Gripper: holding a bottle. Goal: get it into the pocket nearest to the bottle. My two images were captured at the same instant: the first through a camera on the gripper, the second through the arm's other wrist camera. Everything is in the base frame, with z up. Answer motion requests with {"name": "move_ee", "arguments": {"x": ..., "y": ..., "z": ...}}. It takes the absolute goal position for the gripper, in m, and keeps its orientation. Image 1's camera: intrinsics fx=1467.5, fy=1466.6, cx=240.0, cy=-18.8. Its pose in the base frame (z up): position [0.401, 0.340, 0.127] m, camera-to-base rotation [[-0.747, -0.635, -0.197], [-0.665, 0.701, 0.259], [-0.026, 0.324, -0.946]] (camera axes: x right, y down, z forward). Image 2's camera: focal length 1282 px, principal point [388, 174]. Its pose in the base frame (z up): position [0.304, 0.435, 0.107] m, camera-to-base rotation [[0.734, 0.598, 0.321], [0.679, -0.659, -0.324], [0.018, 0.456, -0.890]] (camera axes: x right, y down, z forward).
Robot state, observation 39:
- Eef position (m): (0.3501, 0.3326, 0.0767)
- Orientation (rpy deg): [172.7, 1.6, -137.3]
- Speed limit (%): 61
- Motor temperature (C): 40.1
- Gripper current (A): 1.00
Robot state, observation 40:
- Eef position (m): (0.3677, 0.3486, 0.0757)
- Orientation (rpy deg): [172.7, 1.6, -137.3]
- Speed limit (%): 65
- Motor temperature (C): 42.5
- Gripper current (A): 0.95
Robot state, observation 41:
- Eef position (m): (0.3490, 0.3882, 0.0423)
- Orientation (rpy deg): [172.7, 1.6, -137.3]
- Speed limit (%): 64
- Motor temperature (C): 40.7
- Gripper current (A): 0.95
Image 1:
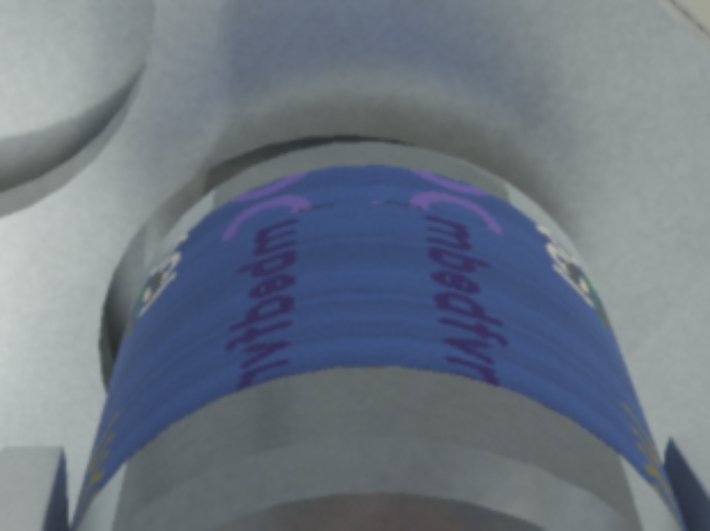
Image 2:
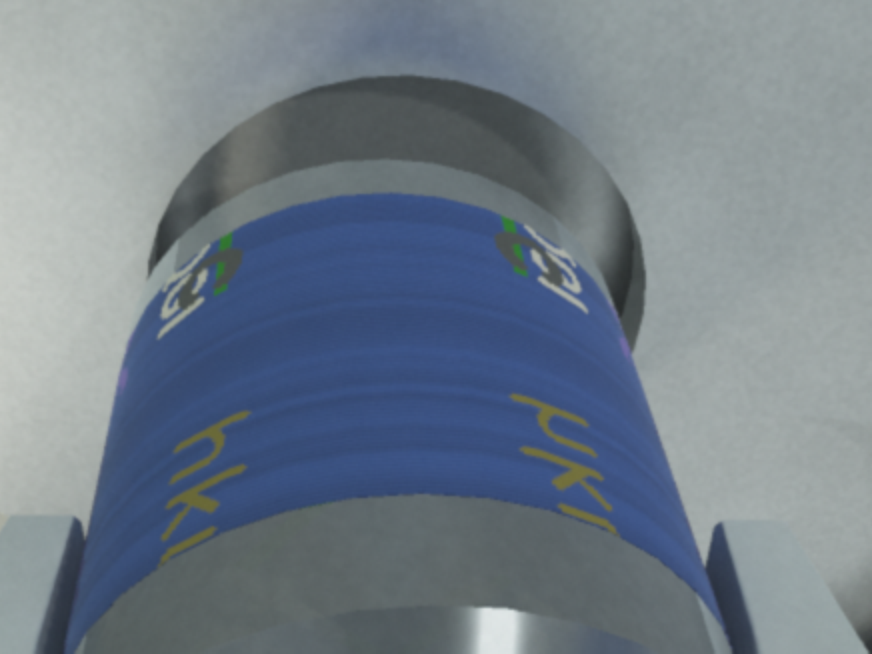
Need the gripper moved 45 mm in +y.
{"name": "move_ee", "arguments": {"x": 0.3490, "y": 0.4332, "z": 0.0423}}
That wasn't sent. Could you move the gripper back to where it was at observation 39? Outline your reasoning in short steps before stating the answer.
Now at (0.3490, 0.3882, 0.0423)
Move by (0.0011, -0.0556, 0.0344)
x: 0.3490 + 0.0011 = 0.3501
y: 0.3882 - 0.0556 = 0.3326
z: 0.0423 + 0.0344 = 0.0767
Answer: {"name": "move_ee", "arguments": {"x": 0.3501, "y": 0.3326, "z": 0.0767}}
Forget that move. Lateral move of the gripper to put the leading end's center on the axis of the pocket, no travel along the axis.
{"name": "move_ee", "arguments": {"x": 0.3487, "y": 0.3915, "z": 0.0423}}
